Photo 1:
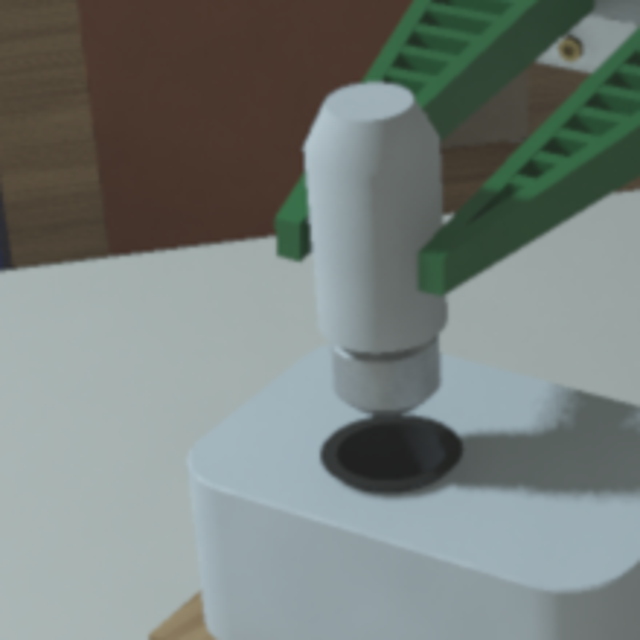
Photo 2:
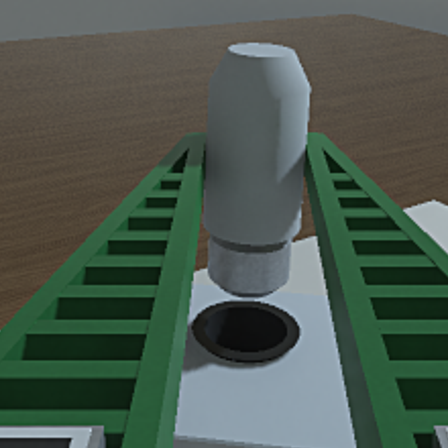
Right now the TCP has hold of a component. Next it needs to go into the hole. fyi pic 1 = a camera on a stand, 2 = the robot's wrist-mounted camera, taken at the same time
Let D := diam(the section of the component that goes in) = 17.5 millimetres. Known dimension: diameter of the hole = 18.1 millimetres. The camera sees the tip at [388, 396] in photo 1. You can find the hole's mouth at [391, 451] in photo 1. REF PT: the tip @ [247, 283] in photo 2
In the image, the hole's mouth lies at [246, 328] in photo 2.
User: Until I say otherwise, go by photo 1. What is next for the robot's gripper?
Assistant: It's lined up and straight, so guide it straight in.
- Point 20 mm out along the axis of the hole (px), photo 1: [384, 344]
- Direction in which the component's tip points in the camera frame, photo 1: [0.08, 0.81, 0.58]
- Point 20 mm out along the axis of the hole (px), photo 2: [250, 243]
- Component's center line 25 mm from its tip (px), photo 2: [254, 174]
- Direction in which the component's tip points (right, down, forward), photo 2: [-0.05, 0.97, 0.22]
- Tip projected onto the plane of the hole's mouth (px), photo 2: [245, 327]
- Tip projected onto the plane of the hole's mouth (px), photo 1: [391, 452]
